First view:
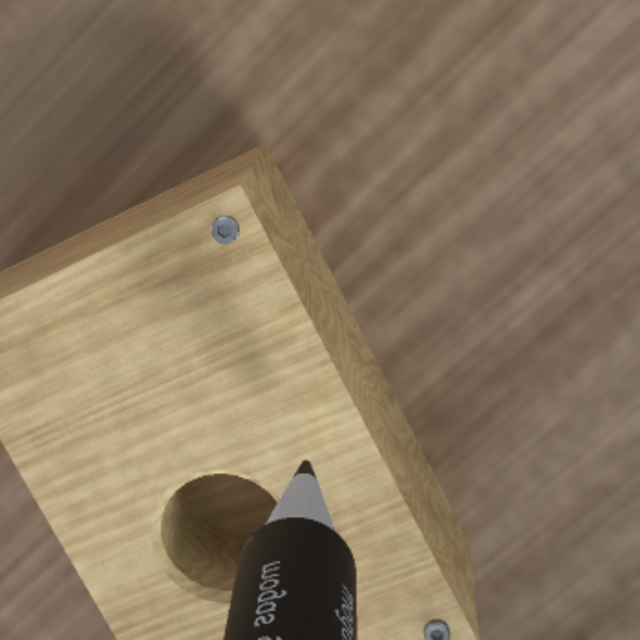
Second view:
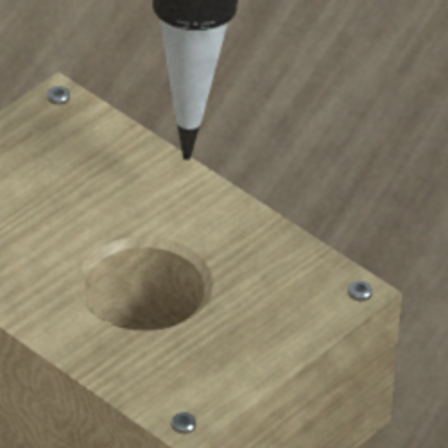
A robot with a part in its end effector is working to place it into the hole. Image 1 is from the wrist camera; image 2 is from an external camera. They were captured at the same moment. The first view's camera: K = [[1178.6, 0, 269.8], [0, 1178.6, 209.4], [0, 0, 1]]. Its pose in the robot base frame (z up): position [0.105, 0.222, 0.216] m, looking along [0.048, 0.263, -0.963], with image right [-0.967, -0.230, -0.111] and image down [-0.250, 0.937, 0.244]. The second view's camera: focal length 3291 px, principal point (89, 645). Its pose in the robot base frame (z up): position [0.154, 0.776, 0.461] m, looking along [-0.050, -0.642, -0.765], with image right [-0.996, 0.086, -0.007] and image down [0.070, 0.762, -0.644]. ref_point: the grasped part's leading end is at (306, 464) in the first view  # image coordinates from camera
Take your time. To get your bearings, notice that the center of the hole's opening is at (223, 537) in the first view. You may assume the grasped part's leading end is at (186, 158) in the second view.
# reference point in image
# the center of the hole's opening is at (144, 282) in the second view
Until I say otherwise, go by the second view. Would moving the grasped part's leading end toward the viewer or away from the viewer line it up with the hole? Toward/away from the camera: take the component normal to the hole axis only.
Toward

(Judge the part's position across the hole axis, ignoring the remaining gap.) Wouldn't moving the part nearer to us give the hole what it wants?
Yes

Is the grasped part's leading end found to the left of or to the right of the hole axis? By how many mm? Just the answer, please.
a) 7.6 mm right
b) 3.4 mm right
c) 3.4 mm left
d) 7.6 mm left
a

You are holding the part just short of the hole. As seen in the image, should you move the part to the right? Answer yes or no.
No

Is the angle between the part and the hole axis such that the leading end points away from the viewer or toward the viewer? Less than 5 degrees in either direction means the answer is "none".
none

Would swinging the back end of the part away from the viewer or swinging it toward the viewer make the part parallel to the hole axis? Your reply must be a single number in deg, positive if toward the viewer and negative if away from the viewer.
+3.7

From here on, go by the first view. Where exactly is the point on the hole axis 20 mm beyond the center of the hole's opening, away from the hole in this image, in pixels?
(204, 603)

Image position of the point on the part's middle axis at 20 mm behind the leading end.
(301, 521)

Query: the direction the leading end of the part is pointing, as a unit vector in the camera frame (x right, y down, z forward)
[0.07, -0.19, 0.98]

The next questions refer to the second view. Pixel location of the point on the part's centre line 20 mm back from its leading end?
(191, 71)

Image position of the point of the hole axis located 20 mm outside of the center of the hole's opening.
(145, 202)

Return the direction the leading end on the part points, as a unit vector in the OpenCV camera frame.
[-0.02, 0.69, 0.72]

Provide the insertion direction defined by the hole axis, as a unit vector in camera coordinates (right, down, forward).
[0.01, 0.64, 0.76]

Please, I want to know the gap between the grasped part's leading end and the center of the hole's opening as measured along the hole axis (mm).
10.1

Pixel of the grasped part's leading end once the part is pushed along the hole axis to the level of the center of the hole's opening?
(185, 198)

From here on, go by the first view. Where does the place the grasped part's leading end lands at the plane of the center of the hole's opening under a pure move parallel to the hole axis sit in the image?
(311, 437)
